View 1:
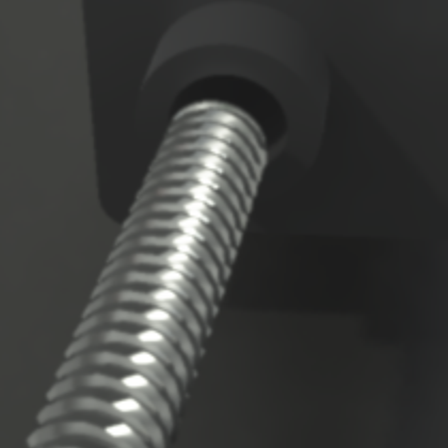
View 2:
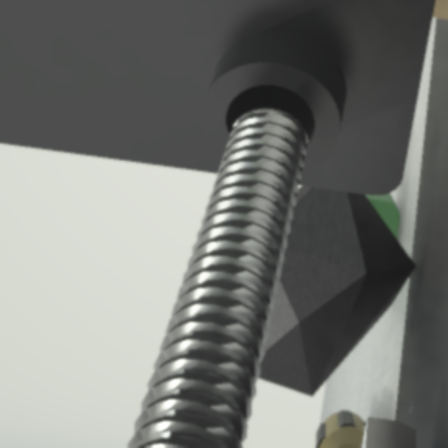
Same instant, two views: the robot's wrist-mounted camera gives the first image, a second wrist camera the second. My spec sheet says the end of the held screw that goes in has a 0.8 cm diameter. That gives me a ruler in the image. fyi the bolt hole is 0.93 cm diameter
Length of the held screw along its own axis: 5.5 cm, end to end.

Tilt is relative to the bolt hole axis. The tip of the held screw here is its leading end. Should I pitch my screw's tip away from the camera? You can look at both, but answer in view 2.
Yes.
